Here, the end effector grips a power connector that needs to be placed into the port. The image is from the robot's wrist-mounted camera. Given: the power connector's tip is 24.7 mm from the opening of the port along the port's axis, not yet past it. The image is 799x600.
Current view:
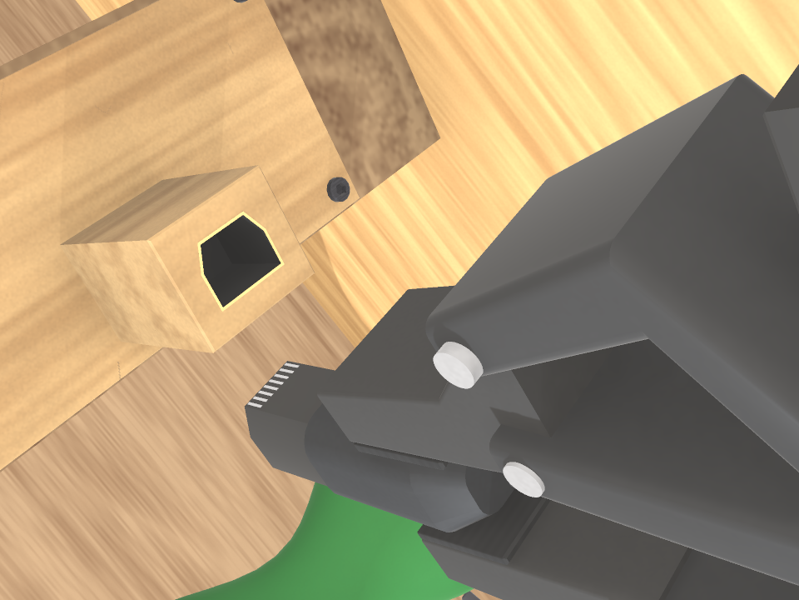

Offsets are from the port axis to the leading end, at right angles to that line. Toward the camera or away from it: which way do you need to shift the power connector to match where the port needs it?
Away
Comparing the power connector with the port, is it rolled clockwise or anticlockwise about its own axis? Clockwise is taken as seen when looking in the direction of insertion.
anticlockwise
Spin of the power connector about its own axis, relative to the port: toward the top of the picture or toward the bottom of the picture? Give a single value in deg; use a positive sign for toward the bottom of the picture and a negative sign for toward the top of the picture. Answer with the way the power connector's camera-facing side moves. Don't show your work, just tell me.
7
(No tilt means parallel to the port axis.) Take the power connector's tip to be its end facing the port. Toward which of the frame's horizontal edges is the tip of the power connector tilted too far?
Toward the top edge
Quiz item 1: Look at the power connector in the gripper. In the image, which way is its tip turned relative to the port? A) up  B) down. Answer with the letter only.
A
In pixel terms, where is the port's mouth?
(237,257)
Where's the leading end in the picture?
(283,409)
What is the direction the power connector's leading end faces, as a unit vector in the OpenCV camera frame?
[-0.69, -0.07, 0.72]
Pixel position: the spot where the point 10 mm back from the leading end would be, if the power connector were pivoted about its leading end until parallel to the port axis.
(320,415)
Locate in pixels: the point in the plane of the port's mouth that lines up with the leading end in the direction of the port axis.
(206,394)
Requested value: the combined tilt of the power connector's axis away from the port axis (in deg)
4
